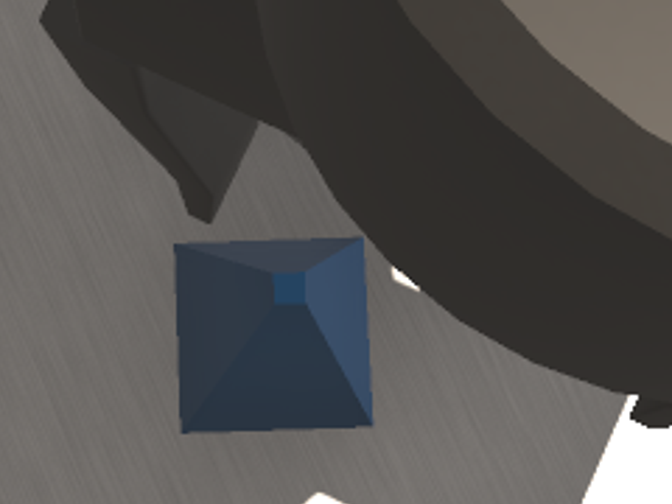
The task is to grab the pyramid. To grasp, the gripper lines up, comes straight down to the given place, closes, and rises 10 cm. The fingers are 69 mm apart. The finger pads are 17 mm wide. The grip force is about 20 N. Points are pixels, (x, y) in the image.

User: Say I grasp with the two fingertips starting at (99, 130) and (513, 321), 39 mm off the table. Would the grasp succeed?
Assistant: No.
